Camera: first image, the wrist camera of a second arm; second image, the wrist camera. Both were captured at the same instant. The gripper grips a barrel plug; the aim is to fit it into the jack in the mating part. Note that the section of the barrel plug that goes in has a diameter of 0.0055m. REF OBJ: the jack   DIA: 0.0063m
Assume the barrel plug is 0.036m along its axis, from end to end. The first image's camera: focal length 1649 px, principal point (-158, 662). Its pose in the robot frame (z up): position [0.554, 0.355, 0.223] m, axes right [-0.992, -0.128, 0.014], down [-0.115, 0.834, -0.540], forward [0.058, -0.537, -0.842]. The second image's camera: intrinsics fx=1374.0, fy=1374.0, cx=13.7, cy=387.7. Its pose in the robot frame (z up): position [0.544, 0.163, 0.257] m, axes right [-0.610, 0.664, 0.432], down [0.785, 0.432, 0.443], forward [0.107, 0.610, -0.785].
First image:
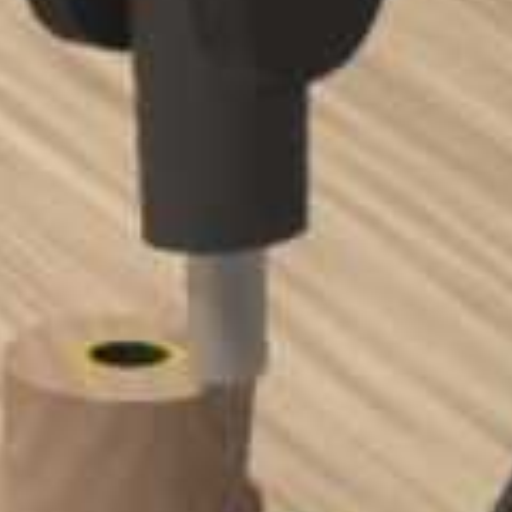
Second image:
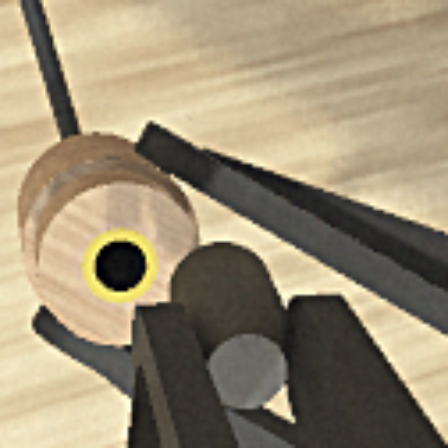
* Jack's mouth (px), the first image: (128, 354)
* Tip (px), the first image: (229, 380)
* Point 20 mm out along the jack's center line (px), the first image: (141, 85)
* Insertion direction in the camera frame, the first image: [0.04, 0.86, 0.50]
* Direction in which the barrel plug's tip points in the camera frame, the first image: [0.14, 0.86, 0.49]
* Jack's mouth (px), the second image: (120, 265)
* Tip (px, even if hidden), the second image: (211, 263)
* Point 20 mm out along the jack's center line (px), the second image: (138, 305)
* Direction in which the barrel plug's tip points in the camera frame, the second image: [0.04, -0.36, 0.93]
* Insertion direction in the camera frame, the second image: [-0.02, -0.29, 0.96]
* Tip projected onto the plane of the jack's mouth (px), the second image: (209, 262)
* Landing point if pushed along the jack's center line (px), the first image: (228, 392)
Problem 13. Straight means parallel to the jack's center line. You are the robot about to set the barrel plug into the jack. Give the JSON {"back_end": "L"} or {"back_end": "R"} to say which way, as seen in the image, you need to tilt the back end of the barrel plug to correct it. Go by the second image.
{"back_end": "R"}
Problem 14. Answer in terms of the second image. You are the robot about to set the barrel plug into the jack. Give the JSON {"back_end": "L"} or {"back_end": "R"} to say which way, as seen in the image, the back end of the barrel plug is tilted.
{"back_end": "L"}
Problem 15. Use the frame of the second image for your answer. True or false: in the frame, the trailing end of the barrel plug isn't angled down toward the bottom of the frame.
False
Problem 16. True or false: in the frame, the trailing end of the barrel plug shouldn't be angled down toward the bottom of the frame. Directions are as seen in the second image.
True
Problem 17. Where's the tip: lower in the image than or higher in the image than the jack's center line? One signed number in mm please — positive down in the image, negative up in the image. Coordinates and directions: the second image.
-0.4
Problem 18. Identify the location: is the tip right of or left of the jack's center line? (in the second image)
Right
